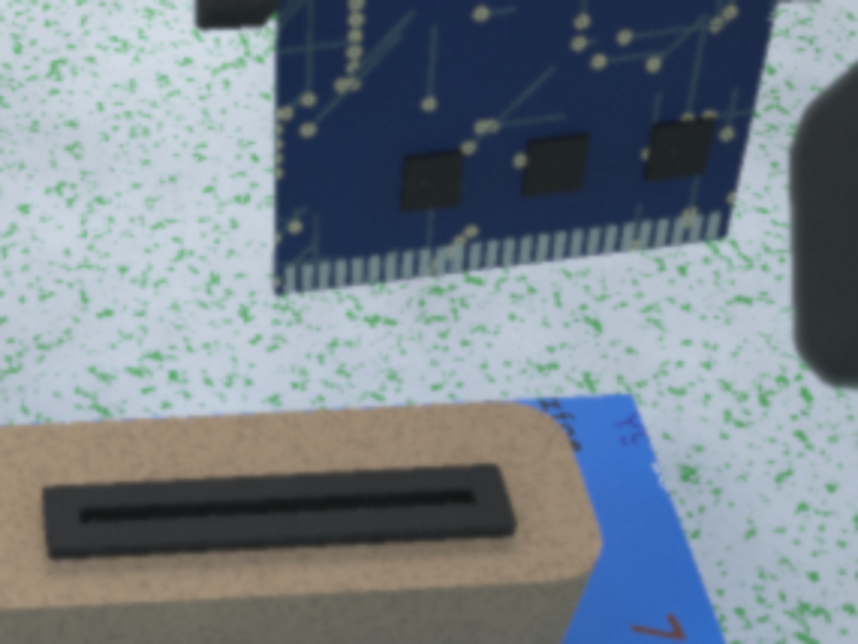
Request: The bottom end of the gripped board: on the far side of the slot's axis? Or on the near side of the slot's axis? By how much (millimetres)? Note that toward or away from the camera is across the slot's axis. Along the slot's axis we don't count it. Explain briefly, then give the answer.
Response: Lower end at [497, 265], slot at [277, 505]
Gap along the axis ≈ 39.5 mm
Pushed straight in, it lands at [432, 486]
Its miss has a component of 50.4 px to the far side
Scale that way ≈ 5.34 px/mm
Offset = 50.4 / 5.34 = 9.4 mm
So: far side, 9.4 mm
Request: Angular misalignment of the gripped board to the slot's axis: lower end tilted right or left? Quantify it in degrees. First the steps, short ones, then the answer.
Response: Lower end at [497, 265]
30 mm back along its center line: [524, 27]
If it were straight, that would be at [561, 47]
The difference has a component of 39.9 px left
At about 9.56 px/mm, that's 39.9 / 9.56 = 4.2 mm
Its rear end leans asin(4.2 / 30) = 8° that way, so its lower end points right
So: right, 8 deg
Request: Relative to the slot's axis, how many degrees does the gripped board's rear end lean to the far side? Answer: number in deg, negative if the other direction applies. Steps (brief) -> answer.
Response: Lower end at [497, 265]
30 mm back along its center line: [524, 27]
If it were straight, that would be at [561, 47]
The difference has a component of 17.7 px to the far side
At about 5.46 px/mm, that's 17.7 / 5.46 = 3.2 mm
Its rear end leans asin(3.2 / 30) = 6° that way, so its lower end points to the near side
So: 6
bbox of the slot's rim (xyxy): [79, 488, 476, 521]
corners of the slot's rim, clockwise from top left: [79, 508], [472, 488], [476, 502], [80, 521]
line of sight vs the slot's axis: 42 deg
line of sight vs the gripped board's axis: 57 deg
